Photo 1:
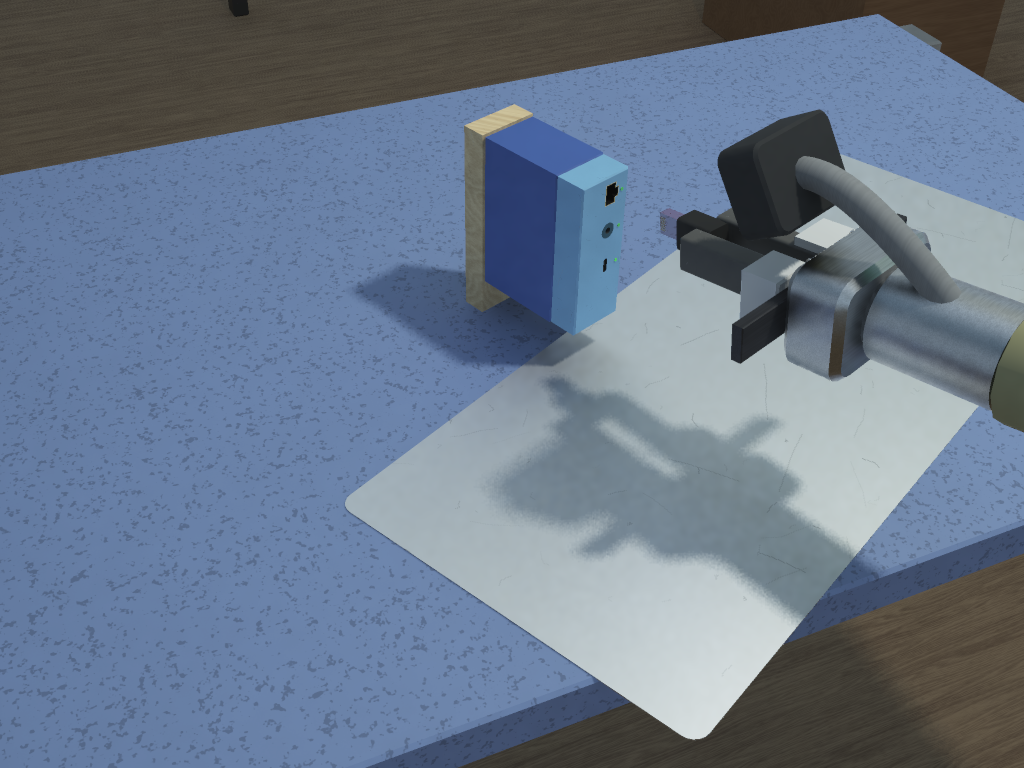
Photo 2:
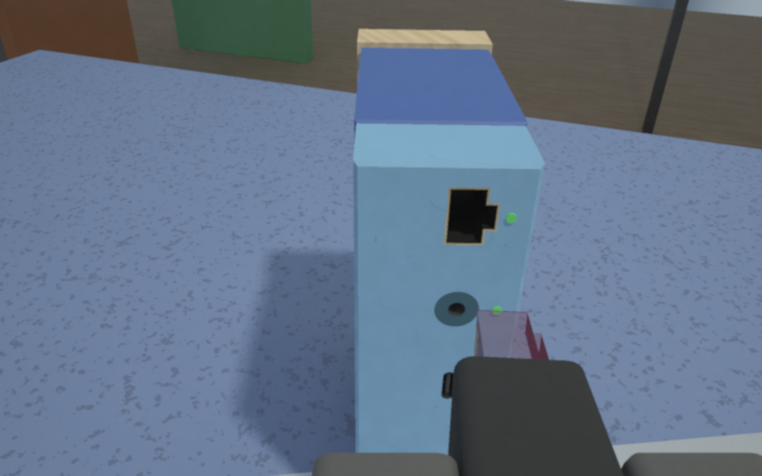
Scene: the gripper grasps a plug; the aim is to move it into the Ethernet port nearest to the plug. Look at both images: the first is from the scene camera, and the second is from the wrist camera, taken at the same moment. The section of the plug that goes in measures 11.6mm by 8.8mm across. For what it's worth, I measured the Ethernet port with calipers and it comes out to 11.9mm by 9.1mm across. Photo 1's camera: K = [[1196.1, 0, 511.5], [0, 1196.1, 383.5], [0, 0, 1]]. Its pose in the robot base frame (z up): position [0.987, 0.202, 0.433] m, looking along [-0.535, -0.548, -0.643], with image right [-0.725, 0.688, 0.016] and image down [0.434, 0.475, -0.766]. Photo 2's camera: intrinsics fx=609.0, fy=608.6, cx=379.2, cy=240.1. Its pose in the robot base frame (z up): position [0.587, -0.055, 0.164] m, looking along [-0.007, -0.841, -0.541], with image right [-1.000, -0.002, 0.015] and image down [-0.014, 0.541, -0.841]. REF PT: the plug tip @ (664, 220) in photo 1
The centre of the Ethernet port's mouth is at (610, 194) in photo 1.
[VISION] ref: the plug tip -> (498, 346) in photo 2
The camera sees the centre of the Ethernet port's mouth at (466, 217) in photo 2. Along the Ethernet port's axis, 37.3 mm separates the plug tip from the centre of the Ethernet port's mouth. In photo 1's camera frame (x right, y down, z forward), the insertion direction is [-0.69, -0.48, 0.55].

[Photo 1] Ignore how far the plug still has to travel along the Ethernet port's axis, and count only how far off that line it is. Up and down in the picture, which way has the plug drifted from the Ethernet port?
Up

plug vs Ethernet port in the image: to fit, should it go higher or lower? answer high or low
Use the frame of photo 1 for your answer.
low

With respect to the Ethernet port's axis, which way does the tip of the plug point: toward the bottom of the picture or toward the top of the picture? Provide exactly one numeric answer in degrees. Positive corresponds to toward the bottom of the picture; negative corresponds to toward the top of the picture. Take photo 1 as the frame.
3.9

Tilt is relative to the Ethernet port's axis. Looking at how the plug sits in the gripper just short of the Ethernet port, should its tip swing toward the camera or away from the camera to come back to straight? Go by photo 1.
Its tip should swing 8.5° toward the camera.

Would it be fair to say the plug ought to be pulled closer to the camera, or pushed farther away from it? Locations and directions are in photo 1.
pushed

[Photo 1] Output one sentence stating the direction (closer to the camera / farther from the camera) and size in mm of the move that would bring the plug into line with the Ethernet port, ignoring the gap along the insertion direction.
Move it 0.9 mm farther from the camera.
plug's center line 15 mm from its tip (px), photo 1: (685, 229)
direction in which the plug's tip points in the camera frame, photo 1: [-0.63, -0.39, 0.67]
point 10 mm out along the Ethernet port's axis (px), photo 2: (473, 245)
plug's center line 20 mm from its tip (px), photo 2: (517, 452)
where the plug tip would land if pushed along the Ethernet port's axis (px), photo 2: (466, 210)
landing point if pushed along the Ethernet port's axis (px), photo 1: (610, 192)

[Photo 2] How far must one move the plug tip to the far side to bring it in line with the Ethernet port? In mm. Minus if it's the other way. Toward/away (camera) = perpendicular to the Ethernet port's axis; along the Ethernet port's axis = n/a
1.3

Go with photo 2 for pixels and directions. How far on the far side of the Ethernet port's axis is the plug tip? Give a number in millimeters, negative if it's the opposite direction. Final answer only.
-1.3
